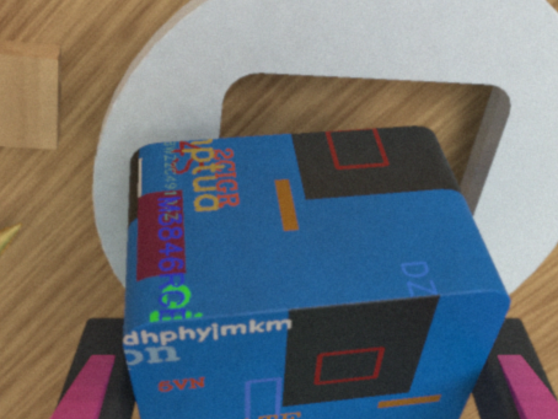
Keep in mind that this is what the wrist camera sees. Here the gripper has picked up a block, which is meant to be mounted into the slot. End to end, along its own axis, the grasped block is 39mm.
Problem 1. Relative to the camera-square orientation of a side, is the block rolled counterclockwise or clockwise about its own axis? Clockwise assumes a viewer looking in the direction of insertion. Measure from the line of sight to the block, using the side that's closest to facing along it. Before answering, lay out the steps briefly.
Across its leading end, its midline runs from (143, 248) to (415, 225)
Square to the camera, that would run from (147, 261) to (417, 212)
So it's rolled about 9° clockwise
=> clockwise
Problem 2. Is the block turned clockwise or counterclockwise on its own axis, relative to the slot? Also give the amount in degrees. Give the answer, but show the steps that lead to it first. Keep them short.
Across its leading end, its midline runs from (143, 248) to (415, 225)
Matched to the slot, that would run from (142, 237) to (412, 236)
So it's rolled about 7° counterclockwise
=> 7° counterclockwise
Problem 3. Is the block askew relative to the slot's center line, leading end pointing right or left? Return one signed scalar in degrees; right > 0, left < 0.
3
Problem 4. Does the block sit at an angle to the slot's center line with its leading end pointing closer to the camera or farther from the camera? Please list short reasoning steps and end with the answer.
If it were straight, the block would be seen about 41° from end-on
It's seen about 50° from end-on
Its back end leans 50 - 41 = 9° farther from the camera, so its leading end points closer to the camera
=> closer
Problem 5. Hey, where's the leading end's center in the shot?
(282, 236)
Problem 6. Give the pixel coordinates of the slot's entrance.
(350, 201)
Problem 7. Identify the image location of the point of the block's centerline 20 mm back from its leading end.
(296, 314)
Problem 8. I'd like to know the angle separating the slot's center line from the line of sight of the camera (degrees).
40
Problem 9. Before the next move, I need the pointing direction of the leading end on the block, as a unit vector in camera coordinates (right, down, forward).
[-0.13, -0.68, 0.72]
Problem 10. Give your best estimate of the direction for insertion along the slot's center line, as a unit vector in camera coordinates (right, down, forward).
[-0.15, -0.55, 0.82]
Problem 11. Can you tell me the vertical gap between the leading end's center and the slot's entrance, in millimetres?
8.5
